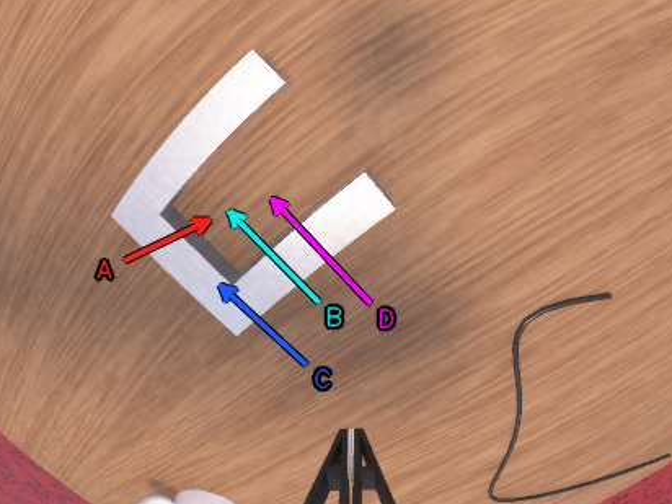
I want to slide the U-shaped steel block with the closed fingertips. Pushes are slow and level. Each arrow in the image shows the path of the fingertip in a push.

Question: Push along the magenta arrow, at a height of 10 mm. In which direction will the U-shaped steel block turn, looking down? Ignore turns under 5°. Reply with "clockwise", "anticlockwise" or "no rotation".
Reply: anticlockwise
